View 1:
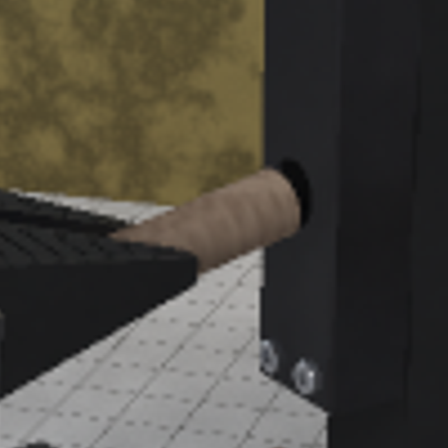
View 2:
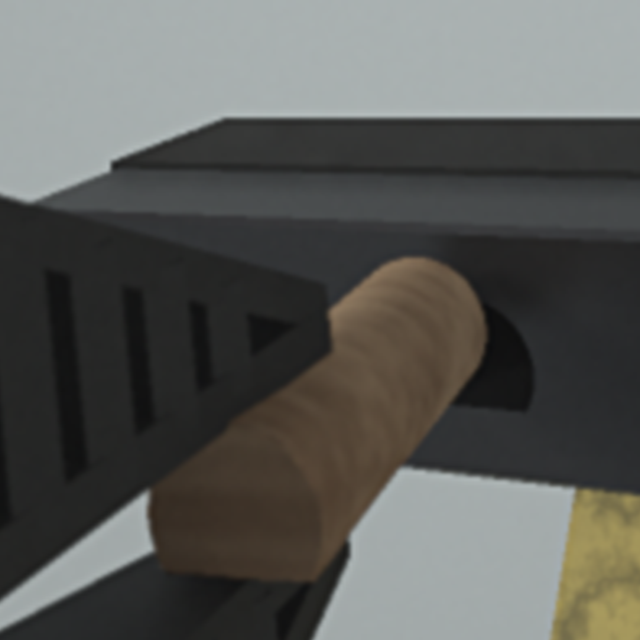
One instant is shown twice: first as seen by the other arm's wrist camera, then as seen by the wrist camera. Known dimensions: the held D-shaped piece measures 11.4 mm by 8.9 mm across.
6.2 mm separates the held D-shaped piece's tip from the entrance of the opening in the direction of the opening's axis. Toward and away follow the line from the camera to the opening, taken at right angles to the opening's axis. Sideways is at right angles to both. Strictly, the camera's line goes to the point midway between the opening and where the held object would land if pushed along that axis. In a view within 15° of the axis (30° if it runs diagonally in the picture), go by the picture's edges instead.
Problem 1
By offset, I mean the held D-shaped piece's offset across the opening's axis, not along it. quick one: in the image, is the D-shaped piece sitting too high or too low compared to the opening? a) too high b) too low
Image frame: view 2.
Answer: a

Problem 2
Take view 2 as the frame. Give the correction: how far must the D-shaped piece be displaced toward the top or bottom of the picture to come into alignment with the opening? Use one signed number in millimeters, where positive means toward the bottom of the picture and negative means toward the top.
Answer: +5.3 mm

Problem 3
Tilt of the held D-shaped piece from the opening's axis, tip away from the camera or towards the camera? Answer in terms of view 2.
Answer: away

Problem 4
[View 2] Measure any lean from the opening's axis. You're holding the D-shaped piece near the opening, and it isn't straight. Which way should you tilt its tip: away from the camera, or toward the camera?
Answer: toward

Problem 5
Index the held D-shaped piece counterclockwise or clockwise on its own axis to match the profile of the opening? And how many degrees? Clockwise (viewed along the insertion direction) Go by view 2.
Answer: 0 deg
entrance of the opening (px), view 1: (292, 193)
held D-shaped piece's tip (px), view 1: (279, 201)
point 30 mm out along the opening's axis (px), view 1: (133, 222)
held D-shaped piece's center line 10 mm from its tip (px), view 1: (229, 223)
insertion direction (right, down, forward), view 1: [0.81, -0.16, 0.56]
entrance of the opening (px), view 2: (471, 367)
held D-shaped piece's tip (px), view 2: (419, 326)
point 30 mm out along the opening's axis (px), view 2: (273, 541)
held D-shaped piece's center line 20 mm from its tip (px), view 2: (331, 420)
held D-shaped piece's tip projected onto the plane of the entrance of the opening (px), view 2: (453, 300)
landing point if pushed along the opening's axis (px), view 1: (311, 195)

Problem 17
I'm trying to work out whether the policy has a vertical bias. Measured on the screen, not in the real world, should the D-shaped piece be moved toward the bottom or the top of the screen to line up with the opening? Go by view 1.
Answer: Top

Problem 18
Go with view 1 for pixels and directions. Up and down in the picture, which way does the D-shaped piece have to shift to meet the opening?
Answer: Up

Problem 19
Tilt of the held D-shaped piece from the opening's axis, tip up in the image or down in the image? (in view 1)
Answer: up

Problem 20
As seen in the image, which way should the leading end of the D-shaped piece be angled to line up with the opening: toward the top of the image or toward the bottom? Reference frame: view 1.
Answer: bottom
